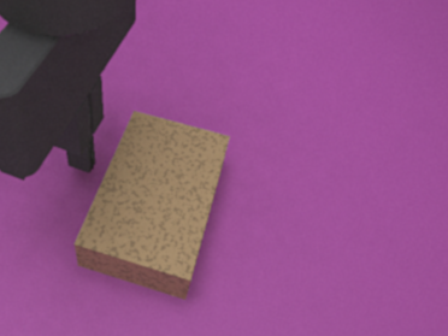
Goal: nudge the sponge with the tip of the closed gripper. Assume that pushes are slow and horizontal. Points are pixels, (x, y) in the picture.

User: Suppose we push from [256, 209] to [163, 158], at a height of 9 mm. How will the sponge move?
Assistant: It slides, and turns counterclockwise by about 35° (seen from above).

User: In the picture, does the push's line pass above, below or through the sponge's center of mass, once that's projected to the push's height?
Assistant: Above it

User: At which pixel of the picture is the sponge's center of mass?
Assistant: [157, 197]
